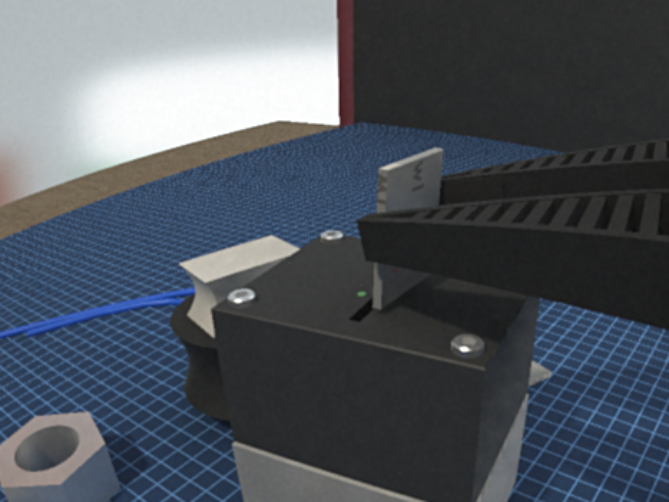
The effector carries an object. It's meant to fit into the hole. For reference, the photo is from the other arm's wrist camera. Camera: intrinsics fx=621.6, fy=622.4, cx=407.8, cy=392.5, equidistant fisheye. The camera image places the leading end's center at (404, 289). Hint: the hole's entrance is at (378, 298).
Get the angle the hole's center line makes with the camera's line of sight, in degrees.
64.2
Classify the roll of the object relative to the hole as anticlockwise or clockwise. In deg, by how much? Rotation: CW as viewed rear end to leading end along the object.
7.5 degrees clockwise
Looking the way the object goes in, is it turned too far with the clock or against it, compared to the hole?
With it
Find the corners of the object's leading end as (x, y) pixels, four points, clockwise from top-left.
(372, 307), (425, 271), (432, 273), (380, 310)
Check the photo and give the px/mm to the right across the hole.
4.2
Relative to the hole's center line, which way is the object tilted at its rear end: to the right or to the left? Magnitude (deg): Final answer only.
2.7 degrees right
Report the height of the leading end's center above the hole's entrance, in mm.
2
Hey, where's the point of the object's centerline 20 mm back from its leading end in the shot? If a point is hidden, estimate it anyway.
(409, 209)
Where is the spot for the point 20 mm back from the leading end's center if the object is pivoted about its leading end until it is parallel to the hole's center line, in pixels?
(405, 208)
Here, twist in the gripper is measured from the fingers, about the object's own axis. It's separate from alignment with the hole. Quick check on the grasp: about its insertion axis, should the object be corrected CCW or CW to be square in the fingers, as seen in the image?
CCW
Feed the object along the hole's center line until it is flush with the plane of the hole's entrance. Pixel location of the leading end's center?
(404, 296)
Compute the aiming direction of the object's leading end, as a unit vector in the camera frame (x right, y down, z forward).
[-0.06, 0.80, 0.59]
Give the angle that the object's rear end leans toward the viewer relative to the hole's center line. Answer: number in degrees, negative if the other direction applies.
+2.0
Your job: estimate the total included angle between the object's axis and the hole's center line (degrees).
3.4
